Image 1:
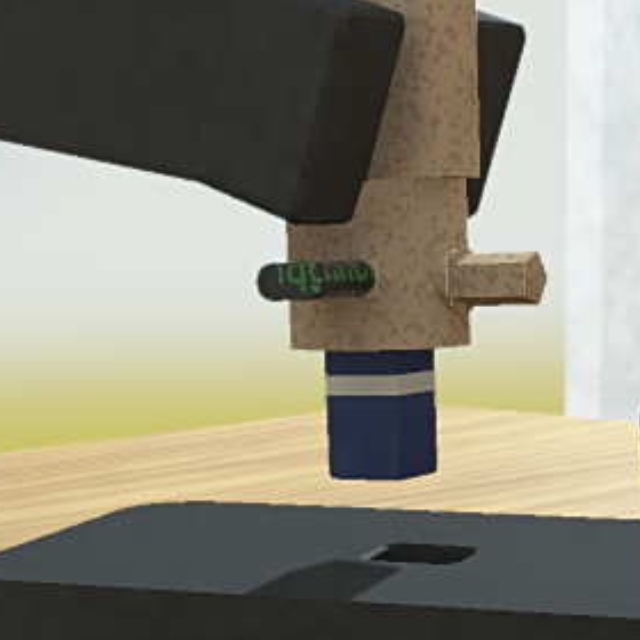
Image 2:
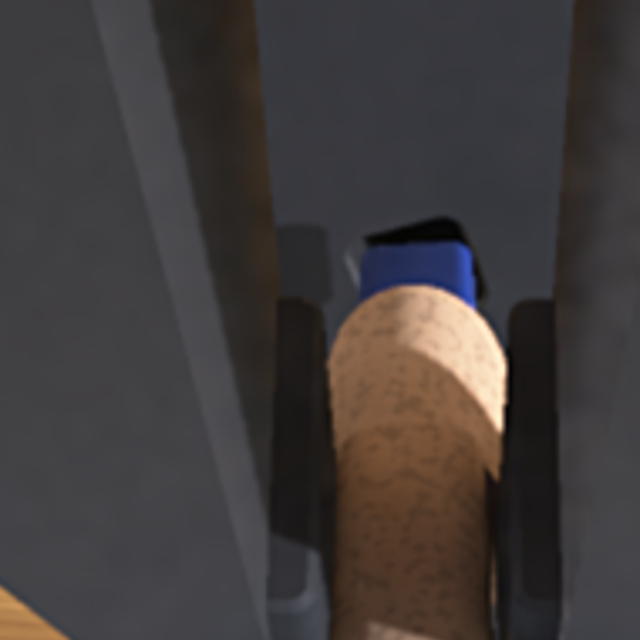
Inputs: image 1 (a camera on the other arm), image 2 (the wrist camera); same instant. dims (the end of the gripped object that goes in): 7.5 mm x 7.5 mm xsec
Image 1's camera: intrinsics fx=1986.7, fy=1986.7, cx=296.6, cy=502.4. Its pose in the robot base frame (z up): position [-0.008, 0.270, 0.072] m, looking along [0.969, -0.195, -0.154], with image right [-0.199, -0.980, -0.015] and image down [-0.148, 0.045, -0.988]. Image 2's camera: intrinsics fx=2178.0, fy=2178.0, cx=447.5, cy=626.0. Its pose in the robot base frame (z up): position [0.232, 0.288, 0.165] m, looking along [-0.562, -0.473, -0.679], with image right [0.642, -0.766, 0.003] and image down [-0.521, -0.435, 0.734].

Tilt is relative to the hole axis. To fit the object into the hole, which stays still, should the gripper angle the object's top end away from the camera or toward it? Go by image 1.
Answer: Angle the top end 1.5 degrees toward the camera.
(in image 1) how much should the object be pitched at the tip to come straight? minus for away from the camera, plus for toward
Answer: -1.5°
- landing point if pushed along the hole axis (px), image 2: (418, 229)
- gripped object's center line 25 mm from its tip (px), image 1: (374, 186)
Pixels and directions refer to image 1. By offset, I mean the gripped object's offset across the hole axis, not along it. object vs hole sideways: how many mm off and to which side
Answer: 3 mm, left
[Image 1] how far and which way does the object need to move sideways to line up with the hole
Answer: 3 mm right
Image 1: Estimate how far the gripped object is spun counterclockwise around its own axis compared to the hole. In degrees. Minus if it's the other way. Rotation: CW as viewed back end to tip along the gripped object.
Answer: -14.5
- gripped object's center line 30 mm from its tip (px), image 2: (418, 594)
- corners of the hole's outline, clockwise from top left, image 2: (343, 245), (455, 215), (489, 303), (382, 331)
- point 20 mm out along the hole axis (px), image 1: (419, 322)
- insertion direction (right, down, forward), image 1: [0.02, 0.99, 0.15]
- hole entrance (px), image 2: (417, 274)
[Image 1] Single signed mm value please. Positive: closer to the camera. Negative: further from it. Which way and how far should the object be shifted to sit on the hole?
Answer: 2
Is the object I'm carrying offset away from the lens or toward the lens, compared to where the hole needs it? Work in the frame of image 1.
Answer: It's offset away from the lens.
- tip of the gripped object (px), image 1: (383, 475)
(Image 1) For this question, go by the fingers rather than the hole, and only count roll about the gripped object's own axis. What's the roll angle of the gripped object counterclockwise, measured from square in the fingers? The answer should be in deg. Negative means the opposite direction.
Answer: +3.8
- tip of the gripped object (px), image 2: (418, 287)
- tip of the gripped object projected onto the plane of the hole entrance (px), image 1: (384, 548)
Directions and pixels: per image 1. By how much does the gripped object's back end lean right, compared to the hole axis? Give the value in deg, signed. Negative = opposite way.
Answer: -1.4
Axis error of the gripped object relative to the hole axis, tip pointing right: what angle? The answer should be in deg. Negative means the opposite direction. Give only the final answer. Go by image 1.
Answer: +1.4
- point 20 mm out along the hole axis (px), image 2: (415, 465)
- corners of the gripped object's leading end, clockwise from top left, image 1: (323, 479), (370, 469), (442, 472), (397, 482)
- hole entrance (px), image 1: (420, 553)
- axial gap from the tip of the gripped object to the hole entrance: 6 mm
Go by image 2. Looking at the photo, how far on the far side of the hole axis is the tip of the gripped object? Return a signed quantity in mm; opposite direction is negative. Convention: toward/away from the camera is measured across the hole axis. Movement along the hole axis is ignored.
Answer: -4
